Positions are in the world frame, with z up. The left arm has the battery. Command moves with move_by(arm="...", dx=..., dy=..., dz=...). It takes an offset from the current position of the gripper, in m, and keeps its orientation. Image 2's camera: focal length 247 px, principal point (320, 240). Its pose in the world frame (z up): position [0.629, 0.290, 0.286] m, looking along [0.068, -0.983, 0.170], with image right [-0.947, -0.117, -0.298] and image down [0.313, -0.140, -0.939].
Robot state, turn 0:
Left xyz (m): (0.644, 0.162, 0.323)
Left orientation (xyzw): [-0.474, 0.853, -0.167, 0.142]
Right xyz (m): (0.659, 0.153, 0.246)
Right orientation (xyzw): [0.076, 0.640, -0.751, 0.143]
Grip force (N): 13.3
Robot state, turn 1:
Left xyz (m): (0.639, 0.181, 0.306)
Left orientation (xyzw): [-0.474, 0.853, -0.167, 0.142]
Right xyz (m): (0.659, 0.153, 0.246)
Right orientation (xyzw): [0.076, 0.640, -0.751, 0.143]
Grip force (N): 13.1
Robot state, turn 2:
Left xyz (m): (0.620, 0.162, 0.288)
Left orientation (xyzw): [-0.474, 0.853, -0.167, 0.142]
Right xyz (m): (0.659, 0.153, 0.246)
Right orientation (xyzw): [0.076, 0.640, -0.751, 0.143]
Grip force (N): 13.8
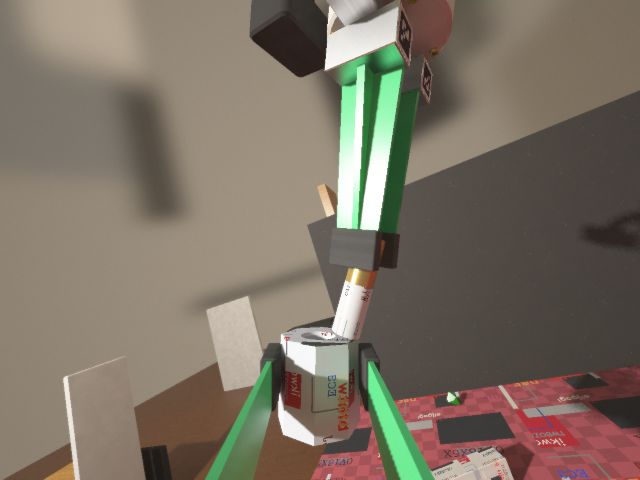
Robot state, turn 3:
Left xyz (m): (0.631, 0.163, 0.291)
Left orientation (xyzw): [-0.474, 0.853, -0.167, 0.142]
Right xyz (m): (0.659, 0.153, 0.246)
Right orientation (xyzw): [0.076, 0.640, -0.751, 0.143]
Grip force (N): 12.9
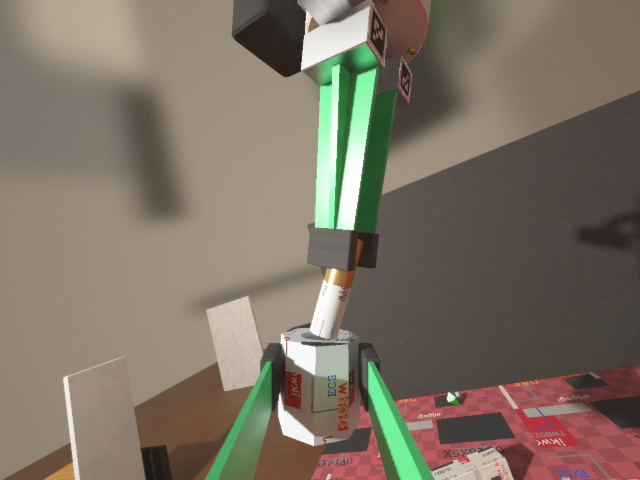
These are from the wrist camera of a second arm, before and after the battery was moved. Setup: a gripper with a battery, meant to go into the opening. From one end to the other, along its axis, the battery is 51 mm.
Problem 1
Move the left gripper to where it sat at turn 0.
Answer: move_by(arm="left", dx=0.013, dy=-0.001, dz=0.032)

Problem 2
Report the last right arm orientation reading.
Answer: [0.076, 0.640, -0.751, 0.143]
